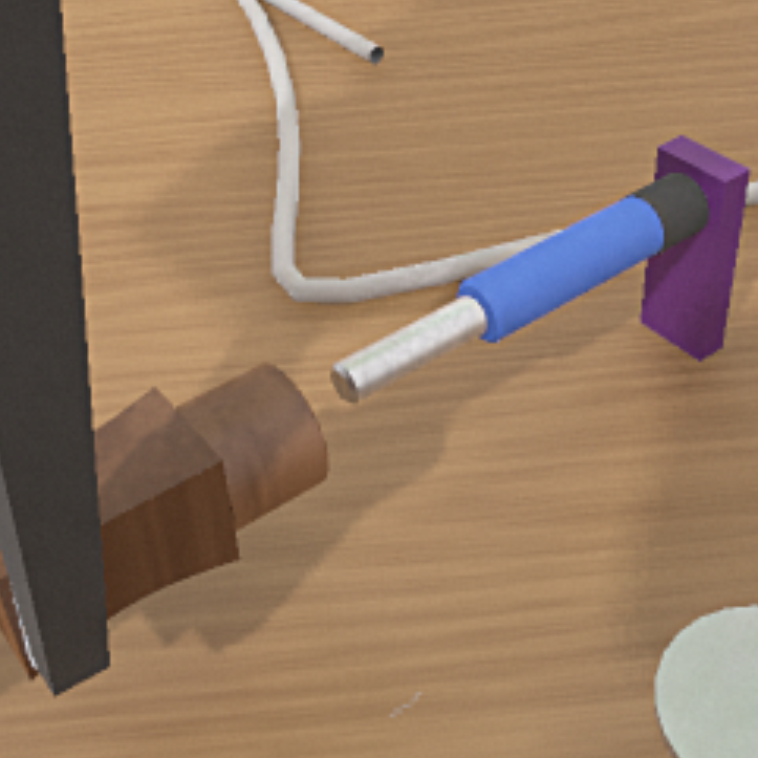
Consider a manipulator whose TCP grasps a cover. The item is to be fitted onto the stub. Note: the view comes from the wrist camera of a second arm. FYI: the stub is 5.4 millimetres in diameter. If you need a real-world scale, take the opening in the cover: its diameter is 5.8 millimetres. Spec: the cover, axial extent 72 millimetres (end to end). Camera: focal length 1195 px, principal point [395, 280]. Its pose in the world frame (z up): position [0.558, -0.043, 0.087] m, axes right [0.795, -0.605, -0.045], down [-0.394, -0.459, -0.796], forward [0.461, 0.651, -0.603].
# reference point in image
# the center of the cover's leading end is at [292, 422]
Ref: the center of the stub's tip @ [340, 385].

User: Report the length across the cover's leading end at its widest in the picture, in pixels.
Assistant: 132 px

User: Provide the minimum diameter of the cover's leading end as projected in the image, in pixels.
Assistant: 46 px

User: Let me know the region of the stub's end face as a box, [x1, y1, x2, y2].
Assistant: [330, 369, 351, 401]

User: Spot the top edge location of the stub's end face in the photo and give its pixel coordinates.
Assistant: [332, 370]

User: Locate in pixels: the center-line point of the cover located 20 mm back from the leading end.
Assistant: [134, 506]

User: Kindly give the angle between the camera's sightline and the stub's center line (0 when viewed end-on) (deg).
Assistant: 67°

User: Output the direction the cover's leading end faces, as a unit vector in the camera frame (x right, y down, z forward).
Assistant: [0.80, -0.39, 0.47]

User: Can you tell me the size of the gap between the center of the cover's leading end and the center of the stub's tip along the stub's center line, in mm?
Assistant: 8 mm

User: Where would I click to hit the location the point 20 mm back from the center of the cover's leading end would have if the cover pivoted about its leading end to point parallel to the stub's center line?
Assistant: [135, 507]

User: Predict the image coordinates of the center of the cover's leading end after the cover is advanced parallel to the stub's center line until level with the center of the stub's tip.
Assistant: [348, 392]

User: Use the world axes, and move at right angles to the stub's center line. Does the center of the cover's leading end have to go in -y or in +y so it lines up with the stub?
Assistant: +y

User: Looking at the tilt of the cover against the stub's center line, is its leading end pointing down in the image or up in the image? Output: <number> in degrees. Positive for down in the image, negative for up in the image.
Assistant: 0

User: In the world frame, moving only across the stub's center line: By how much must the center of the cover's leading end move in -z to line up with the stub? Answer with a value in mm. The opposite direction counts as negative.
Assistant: 0

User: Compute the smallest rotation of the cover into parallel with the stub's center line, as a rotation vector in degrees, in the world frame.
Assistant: [0, -1, 0]

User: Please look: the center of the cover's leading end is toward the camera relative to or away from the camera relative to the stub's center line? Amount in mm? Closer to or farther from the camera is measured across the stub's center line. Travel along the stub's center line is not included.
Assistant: toward, 1 mm

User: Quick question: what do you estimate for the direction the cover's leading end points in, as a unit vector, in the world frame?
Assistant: [1.00, 0.00, -0.01]
